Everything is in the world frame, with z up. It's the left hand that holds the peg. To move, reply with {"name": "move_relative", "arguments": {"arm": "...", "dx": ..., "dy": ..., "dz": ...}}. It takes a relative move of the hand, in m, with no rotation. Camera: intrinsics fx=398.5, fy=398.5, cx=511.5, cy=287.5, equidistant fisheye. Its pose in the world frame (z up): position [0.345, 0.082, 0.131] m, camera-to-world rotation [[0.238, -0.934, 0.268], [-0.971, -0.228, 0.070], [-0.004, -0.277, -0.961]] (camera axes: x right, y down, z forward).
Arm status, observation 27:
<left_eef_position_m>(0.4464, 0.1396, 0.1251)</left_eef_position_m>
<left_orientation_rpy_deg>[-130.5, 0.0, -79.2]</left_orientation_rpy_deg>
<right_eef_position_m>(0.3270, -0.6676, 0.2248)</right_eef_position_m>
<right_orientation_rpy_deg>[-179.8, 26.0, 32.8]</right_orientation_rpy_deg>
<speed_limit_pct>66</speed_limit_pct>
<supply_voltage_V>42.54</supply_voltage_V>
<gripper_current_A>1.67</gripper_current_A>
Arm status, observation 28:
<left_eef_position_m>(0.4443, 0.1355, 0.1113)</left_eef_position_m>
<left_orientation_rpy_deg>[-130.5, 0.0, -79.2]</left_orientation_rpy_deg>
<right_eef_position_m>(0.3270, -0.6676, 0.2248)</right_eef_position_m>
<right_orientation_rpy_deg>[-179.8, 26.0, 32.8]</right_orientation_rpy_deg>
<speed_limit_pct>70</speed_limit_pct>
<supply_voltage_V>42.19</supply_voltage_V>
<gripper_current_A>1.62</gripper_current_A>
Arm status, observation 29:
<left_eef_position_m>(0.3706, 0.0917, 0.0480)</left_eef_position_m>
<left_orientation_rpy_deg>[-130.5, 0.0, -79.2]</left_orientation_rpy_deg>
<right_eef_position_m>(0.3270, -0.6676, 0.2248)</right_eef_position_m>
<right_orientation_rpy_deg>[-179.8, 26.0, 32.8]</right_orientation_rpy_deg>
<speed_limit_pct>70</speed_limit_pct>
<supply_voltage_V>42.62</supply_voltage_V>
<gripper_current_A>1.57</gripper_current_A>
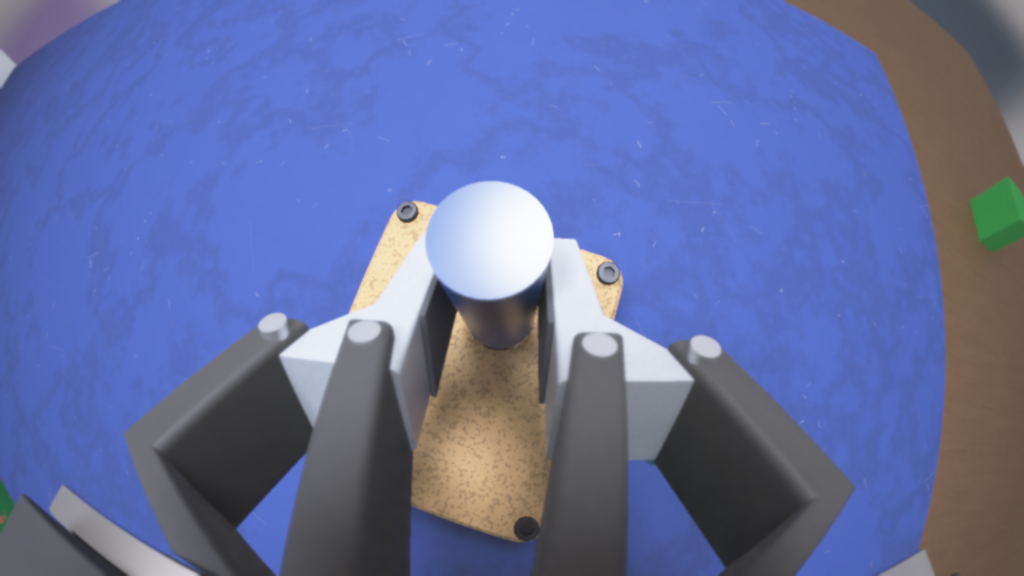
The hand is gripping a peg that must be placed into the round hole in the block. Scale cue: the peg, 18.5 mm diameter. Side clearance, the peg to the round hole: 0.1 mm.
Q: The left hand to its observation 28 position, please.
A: {"name": "move_relative", "arguments": {"arm": "left", "dx": 0.0737, "dy": 0.0438, "dz": 0.0633}}
